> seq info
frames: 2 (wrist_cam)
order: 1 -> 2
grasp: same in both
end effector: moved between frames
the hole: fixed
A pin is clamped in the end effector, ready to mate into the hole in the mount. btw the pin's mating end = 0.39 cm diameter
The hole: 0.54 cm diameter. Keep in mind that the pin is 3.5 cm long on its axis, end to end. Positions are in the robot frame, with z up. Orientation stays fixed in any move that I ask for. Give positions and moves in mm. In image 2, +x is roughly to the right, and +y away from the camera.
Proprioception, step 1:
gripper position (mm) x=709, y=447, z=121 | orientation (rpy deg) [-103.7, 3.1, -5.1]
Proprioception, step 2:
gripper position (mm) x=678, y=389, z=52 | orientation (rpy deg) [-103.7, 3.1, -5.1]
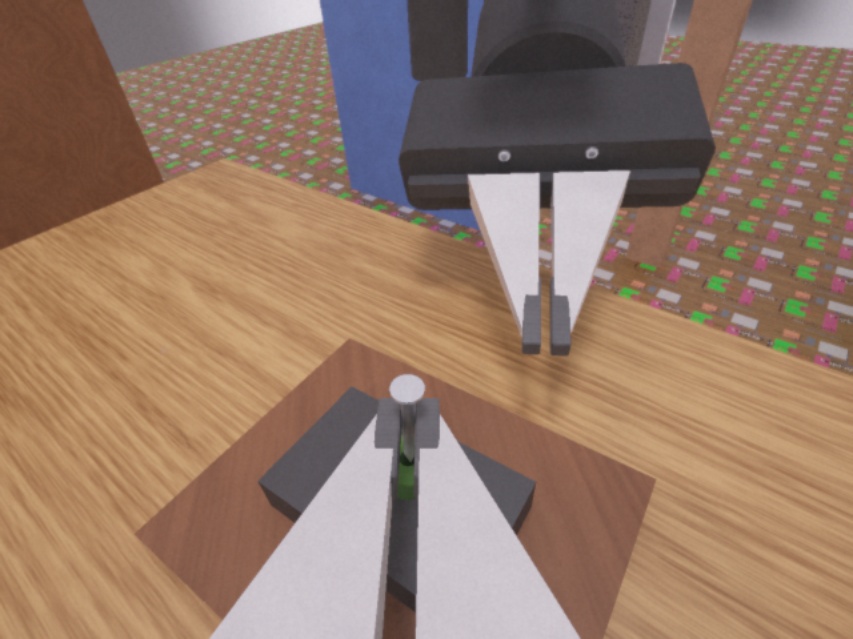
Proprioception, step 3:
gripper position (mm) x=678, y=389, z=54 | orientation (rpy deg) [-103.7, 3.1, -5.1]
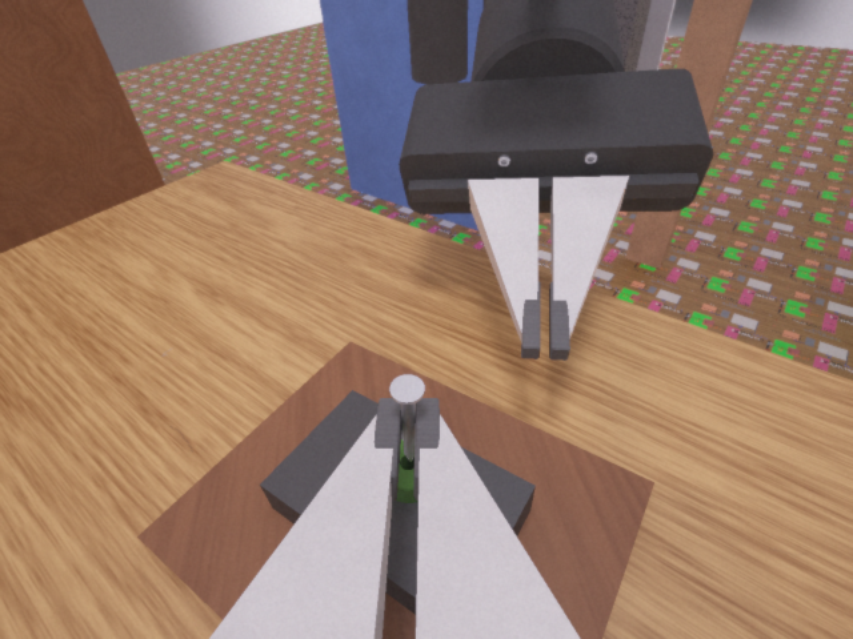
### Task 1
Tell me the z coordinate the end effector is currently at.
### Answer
54 mm
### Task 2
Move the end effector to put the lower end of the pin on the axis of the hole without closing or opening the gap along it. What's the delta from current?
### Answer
x=-1, y=2, z=0
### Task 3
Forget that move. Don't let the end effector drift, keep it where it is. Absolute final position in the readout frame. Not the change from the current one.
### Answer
x=678, y=389, z=54
